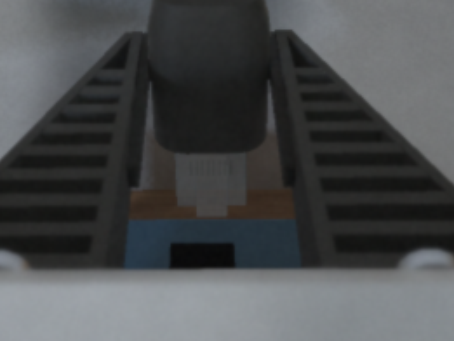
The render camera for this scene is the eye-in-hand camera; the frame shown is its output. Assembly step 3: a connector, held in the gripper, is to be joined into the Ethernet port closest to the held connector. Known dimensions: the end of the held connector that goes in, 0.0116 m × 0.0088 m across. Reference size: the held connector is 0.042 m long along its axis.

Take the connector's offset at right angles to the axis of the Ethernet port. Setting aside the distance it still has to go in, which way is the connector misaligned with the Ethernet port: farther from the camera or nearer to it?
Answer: Farther

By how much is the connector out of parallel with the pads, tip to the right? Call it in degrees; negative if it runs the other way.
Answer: 0

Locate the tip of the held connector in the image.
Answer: (211,191)

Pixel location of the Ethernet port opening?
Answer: (202,258)

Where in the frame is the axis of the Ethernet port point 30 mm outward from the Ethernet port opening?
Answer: (199,133)

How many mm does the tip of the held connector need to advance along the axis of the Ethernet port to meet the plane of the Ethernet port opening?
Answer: 16.1 mm

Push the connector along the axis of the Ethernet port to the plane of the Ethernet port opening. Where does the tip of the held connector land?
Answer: (212,255)

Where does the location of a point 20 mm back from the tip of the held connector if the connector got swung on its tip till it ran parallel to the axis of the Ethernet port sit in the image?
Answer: (210,101)
